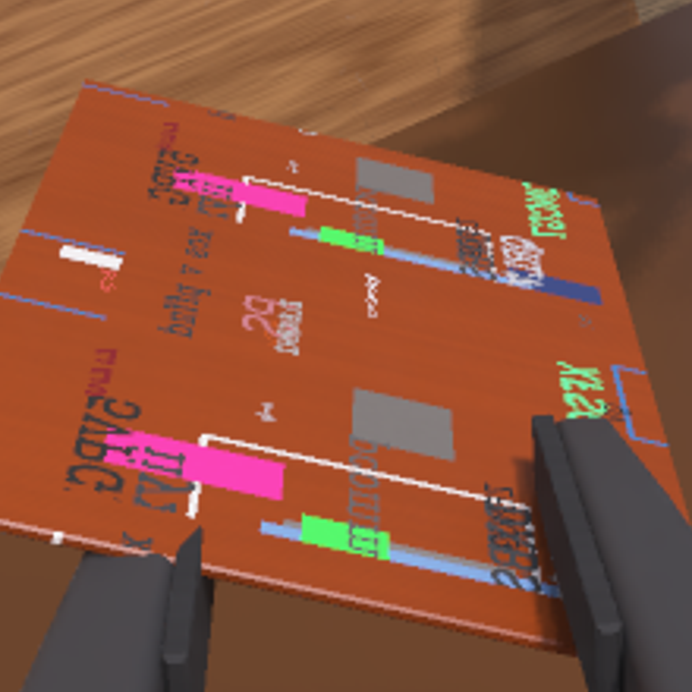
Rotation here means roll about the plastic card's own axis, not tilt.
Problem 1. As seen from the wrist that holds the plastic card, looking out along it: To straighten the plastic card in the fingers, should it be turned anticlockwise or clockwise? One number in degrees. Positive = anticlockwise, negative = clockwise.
17
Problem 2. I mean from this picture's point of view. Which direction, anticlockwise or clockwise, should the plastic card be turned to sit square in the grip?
Anticlockwise
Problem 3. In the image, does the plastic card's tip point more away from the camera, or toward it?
Away
